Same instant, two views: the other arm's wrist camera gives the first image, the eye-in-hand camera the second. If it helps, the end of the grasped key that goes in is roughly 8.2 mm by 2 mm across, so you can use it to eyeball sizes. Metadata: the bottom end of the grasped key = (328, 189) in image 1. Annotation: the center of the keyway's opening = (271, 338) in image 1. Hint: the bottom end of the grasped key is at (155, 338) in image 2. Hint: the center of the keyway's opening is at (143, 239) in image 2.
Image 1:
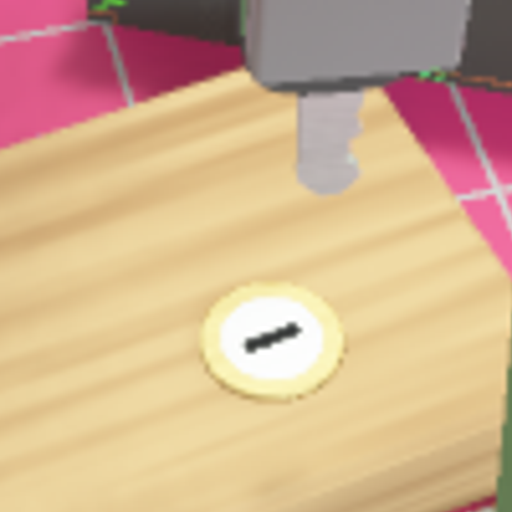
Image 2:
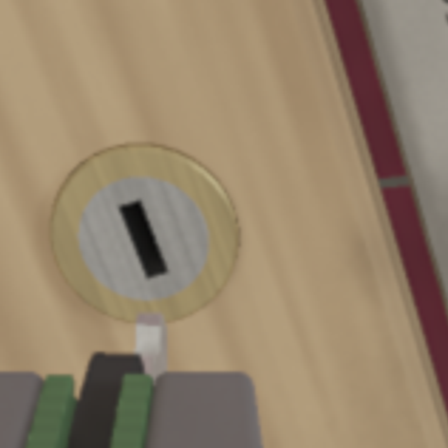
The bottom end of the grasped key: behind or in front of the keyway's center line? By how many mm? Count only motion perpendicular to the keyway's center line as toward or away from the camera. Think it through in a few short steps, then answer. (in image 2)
Image 2: tip at (155, 338), keyway at (143, 239)
Image 1: tip at (328, 189), keyway at (271, 338)
Let g be the gap along the axis, d the offset away from image 2's camera, and s the offset to the right in image 2
s ≈ 3.0 mm
In image 2 it looks 8.0 mm out along the axis: 0.4 g + 0.92 d - 0.02 s = 8.0
In image 1 it looks 18.9 mm out along the axis: 0.61 g + 0.05 d - 0.79 s = 18.9
Solving: g = 35.4 mm, d = -6.6 mm
Answer: In front, 6.6 mm
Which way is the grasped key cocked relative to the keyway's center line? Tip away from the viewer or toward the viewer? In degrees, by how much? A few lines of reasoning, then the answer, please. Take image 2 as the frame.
If it were straight, the grasped key would be seen about 27° from end-on
It's seen about 28° from end-on
Its rear end leans 28 - 27 = 1° away from the viewer, so its tip points toward the viewer
Answer: Toward, 1 degree
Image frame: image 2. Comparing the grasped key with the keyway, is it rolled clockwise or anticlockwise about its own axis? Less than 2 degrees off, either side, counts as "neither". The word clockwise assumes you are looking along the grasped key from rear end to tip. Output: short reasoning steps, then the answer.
Across its tip, its midline runs from (144, 338) to (167, 338)
Matched to the keyway, that would run from (144, 341) to (166, 335)
So it's rolled about 18° clockwise
Answer: Clockwise
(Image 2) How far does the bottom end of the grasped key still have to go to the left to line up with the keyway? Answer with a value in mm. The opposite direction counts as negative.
3.0
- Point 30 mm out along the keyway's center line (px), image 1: (277, 196)
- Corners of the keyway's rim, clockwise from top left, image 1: (239, 341), (296, 320), (304, 334), (247, 355)
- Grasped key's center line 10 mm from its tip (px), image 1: (331, 133)
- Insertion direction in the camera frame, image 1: [0.00, 0.56, 0.83]
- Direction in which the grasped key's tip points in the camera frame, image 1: [0.02, 0.57, 0.82]
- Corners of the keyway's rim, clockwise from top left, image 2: (117, 206), (140, 198), (169, 272), (146, 279)
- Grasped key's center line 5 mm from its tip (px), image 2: (149, 365)
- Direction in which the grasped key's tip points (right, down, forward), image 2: [0.04, -0.57, 0.82]
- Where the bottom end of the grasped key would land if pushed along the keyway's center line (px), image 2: (182, 189)
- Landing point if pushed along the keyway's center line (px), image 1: (316, 359)
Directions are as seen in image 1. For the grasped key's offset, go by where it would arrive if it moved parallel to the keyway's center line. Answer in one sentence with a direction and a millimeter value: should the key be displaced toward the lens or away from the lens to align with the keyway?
It should be displaced 3.3 mm away from the lens.
